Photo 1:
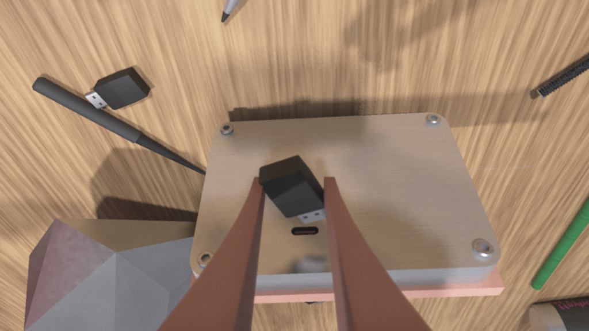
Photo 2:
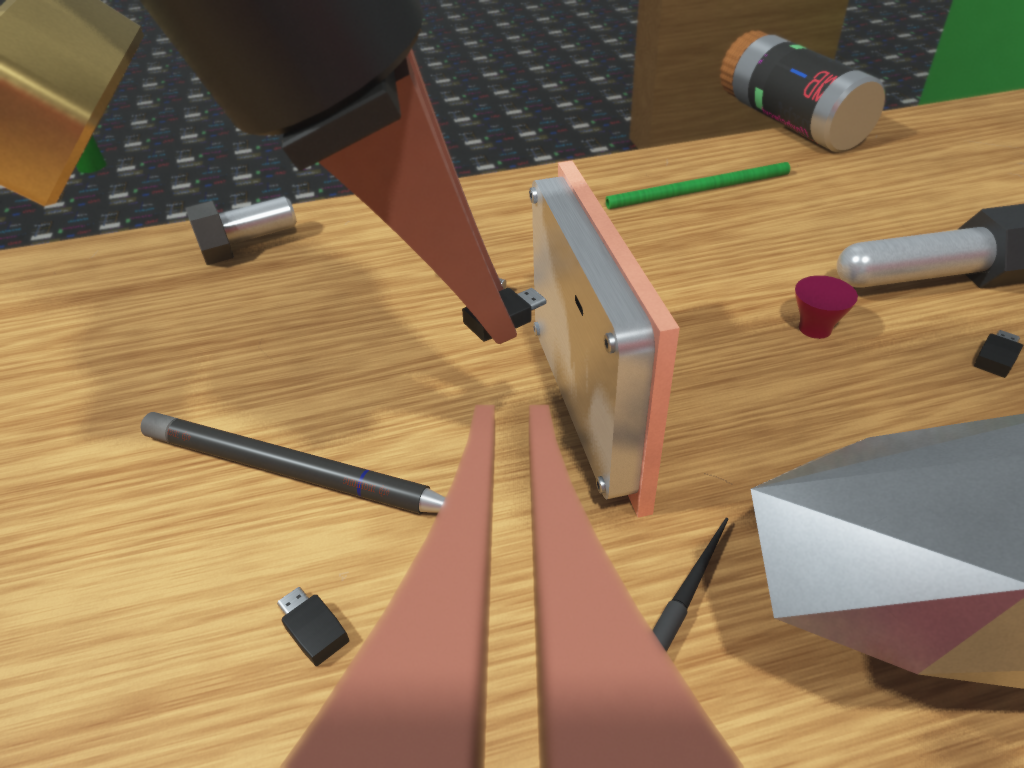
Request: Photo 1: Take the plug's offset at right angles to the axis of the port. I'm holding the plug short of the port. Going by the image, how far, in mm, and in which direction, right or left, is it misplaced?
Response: 3 mm, right
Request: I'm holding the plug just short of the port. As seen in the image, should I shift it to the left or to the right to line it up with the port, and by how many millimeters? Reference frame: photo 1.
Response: To the left, 3 mm
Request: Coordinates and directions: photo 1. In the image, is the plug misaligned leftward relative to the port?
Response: No
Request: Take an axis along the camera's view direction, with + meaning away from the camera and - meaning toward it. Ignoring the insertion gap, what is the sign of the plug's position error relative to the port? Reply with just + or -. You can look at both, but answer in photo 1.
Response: -
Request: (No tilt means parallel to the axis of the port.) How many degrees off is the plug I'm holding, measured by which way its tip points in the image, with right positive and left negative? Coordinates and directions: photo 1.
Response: 22°
